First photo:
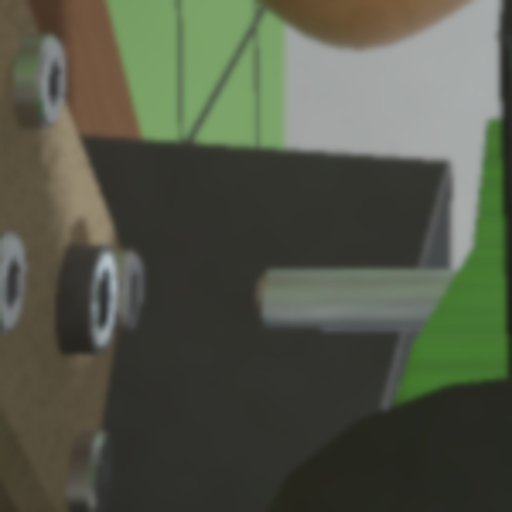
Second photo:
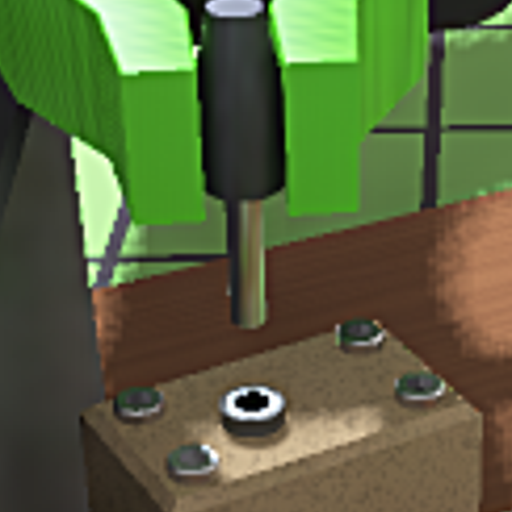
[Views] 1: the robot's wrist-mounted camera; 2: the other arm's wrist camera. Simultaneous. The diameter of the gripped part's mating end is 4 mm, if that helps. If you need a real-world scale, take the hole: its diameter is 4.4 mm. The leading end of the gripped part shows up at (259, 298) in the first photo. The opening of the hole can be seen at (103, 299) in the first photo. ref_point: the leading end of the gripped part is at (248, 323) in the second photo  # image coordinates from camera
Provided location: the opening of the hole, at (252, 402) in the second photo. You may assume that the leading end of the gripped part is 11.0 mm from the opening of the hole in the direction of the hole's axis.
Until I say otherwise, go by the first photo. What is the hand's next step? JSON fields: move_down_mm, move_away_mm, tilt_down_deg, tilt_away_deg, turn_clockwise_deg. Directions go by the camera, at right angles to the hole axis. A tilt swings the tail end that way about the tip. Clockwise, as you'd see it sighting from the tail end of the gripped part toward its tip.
{"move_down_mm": 0.0, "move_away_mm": 0.0, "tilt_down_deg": 0, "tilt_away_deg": 0, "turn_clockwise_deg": 0}
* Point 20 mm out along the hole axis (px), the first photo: (387, 299)
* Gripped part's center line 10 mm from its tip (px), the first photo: (401, 299)
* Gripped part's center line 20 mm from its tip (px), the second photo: (241, 166)
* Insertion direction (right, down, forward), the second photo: [-0.01, 0.79, 0.61]
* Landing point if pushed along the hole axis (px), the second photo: (252, 402)
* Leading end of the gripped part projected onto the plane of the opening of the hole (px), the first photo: (103, 298)
